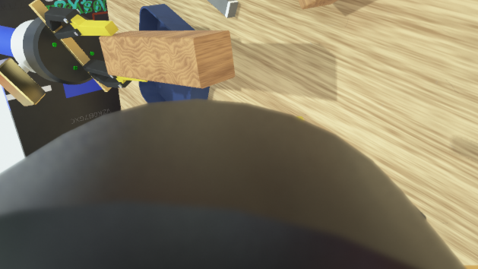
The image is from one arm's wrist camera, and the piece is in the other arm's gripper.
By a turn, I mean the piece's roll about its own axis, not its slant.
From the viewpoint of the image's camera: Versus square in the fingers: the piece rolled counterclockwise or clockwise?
Clockwise
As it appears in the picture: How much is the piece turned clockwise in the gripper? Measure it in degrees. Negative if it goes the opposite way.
27.4
